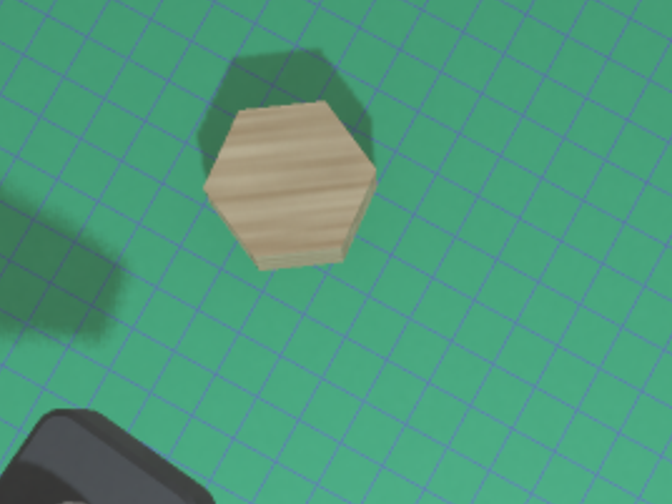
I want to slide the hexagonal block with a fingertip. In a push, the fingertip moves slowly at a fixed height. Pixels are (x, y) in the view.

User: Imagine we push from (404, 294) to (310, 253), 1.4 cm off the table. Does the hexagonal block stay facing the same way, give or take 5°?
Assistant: No.
